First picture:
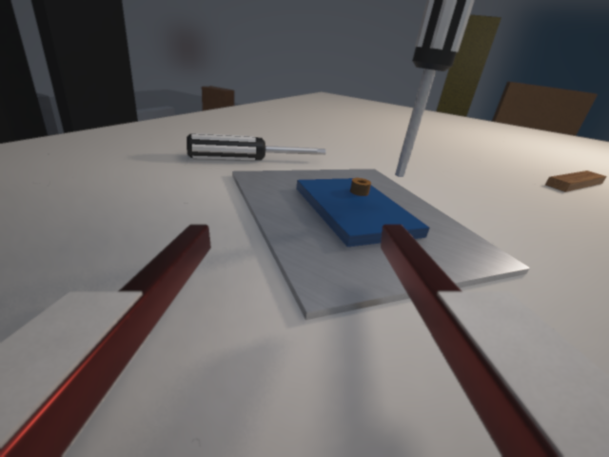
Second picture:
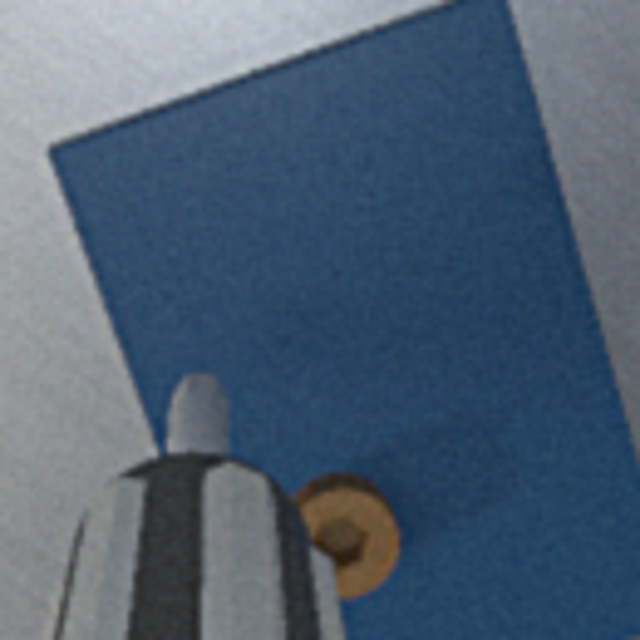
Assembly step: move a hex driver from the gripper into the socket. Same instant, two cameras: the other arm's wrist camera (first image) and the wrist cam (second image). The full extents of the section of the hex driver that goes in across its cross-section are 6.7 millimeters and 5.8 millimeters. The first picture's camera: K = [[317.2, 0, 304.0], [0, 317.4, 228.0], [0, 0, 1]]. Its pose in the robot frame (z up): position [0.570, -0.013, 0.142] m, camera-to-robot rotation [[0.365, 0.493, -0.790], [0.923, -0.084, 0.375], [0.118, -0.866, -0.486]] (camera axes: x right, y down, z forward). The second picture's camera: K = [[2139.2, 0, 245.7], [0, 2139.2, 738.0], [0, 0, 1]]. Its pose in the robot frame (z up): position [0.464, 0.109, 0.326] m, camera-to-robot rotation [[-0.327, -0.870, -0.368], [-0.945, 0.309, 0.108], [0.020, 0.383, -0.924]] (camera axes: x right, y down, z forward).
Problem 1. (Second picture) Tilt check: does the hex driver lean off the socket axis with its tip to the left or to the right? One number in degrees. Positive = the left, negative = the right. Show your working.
Tip at [200, 398]
50 mm back along its center line: [196, 516]
If it were straight, that would be at [200, 519]
The difference has a component of 3.9 px to the left
At about 10.3 px/mm, that's 3.9 / 10.3 = 0.4 mm
Its back end leans asin(0.4 / 50) = 0° that way
=> 0
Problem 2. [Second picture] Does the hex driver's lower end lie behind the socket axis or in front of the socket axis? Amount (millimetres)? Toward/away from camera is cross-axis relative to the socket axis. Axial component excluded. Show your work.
The second picture: tip at [200, 398], socket at [342, 544]
The first picture: tip at [399, 175], socket at [361, 181]
Let g be the gap along the axis, d the offset away from the second picture's camera, and s the offset to the right in the second picture
s ≈ -15.3 mm
In the second picture it looks -20.4 mm out along the axis: 0.3 g + 0.95 d + 0.09 s = -20.4
In the first picture it looks 8.3 mm out along the axis: 0.95 g + 0.3 d - 0.13 s = 8.3
Solving: g = 14.4 mm, d = -24.6 mm
=> in front, 24.6 mm
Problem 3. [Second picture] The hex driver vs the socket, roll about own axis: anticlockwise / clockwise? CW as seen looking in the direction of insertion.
clockwise
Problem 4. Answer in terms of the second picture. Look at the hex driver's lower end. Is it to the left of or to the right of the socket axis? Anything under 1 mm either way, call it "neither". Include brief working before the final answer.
Tip at [200, 398], socket at [342, 544]
Gap along the axis ≈ 14.7 mm
Pushed straight in, it lands at [200, 370]
Its miss has a component of 120.6 px to the left
Scale that way ≈ 7.87 px/mm
Offset = 120.6 / 7.87 = 15.3 mm
=> left
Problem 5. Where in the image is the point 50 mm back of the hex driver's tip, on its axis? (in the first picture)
[422, 96]
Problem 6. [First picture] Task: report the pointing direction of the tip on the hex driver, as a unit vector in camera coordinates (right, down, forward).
[-0.13, 0.86, 0.49]
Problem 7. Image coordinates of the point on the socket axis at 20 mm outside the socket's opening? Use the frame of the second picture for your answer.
[352, 594]
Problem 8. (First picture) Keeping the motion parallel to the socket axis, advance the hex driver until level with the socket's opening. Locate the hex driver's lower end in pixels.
[393, 195]
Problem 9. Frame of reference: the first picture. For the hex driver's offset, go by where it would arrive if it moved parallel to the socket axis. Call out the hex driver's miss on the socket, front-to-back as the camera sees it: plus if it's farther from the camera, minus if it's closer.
-15.8 mm
